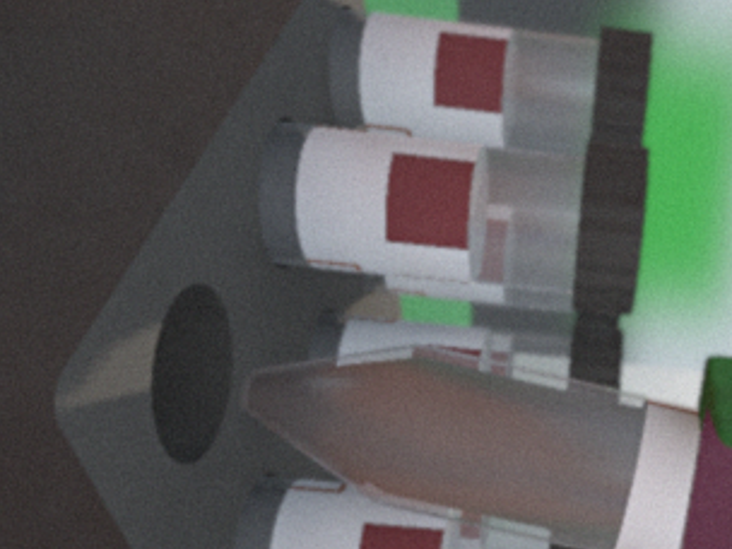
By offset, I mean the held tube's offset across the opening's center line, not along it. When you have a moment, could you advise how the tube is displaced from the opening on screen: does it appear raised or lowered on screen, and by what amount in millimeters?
Lowered, 1.6 mm
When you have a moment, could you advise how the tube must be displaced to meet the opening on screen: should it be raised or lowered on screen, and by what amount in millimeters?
Raised, 1.6 mm
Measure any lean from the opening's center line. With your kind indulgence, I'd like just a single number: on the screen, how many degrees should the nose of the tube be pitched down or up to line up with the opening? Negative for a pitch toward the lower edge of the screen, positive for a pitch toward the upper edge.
-8°
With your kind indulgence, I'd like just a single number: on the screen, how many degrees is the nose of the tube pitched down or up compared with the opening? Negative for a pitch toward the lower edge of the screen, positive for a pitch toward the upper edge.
+8°
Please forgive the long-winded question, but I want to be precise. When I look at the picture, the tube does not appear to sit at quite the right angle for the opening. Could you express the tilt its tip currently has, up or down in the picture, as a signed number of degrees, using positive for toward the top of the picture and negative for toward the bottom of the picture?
+8°
